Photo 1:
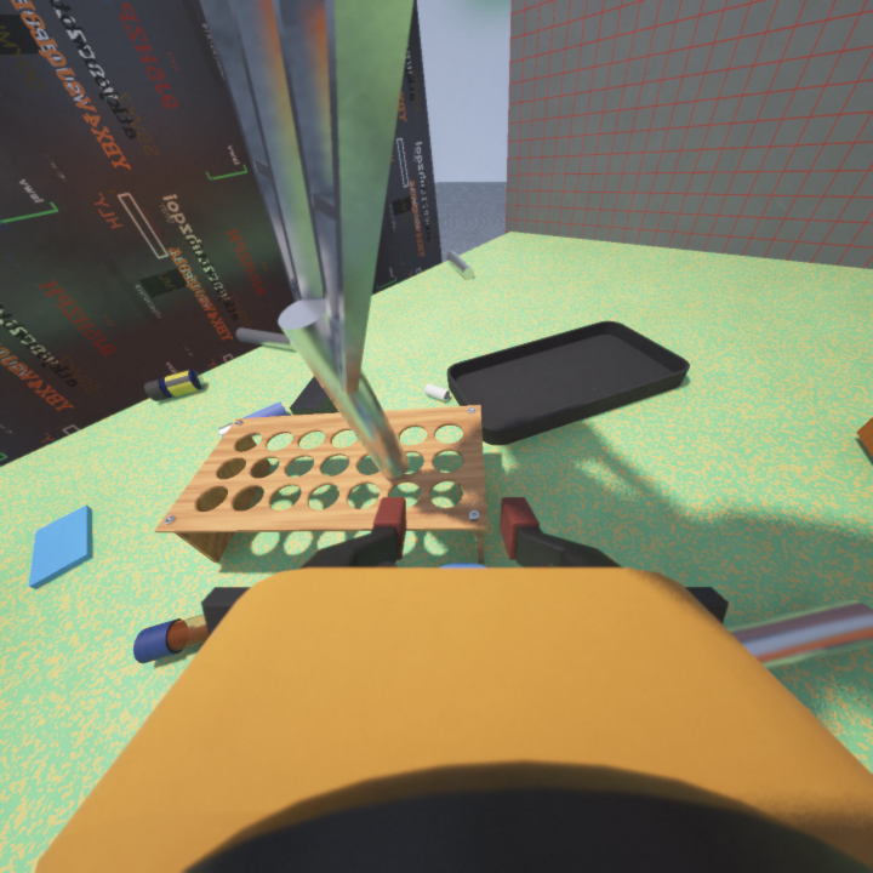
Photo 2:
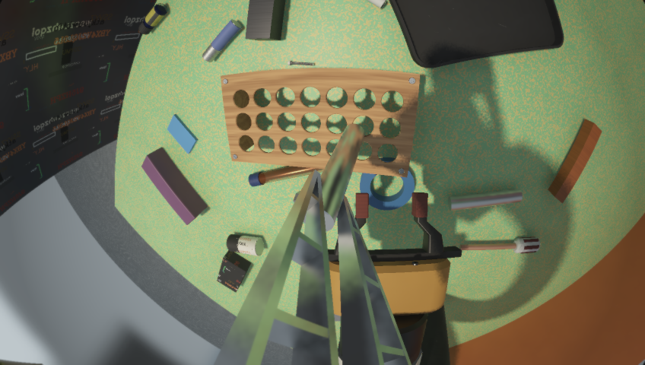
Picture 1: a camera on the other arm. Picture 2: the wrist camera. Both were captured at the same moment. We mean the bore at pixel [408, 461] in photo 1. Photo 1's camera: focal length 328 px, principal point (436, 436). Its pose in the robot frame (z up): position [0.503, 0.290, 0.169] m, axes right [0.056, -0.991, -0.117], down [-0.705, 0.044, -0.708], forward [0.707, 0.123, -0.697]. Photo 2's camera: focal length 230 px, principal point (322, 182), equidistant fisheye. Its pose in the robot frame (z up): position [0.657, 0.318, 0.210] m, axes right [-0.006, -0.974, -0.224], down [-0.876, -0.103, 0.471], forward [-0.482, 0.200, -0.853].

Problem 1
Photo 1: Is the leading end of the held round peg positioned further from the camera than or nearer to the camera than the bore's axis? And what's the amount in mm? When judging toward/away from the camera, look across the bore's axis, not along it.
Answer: Nearer, 3 mm

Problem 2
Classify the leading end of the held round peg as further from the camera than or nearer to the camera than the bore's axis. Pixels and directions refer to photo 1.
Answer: Nearer

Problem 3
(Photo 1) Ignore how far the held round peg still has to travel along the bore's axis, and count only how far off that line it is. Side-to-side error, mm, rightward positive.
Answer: -7 mm

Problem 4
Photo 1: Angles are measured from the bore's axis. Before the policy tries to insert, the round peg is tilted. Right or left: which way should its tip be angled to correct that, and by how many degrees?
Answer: Left, 7 degrees

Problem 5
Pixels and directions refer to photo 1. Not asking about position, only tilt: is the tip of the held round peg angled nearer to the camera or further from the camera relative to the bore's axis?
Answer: Further

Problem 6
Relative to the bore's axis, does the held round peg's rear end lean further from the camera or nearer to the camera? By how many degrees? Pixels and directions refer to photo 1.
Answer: Nearer, 8°
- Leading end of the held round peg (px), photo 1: (394, 465)
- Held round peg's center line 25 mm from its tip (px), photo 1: (377, 436)
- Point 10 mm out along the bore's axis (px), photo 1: (405, 448)
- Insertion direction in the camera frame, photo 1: [0.12, 0.71, 0.70]
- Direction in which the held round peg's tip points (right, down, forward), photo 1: [0.20, 0.57, 0.79]
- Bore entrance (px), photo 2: (363, 126)
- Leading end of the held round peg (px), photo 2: (354, 133)
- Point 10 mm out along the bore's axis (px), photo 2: (362, 129)
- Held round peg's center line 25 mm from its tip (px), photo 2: (347, 149)
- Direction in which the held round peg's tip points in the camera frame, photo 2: [0.29, -0.60, 0.74]
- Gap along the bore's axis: 3 mm
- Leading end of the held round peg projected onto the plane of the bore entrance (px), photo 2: (354, 131)
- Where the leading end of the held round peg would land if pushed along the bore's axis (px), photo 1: (396, 469)
